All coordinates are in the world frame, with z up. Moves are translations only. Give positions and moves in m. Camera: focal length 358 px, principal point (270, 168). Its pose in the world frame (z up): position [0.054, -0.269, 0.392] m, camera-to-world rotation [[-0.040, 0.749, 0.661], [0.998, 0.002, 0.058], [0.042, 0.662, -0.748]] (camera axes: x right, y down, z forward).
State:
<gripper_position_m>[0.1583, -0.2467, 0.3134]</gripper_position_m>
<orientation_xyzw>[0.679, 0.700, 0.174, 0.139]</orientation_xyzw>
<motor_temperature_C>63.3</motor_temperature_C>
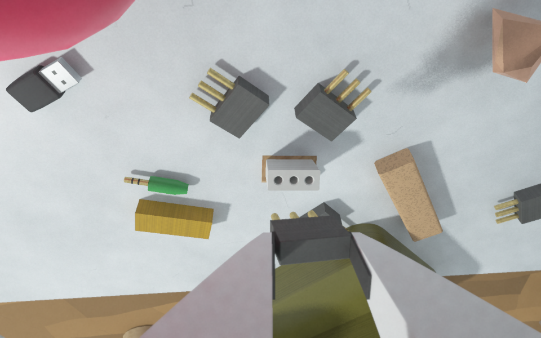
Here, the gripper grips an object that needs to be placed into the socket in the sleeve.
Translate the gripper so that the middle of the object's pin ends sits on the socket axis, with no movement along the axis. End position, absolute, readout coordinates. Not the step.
[0.1545, -0.2422, 0.3115]
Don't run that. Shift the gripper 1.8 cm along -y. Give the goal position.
[0.1583, -0.2647, 0.3134]
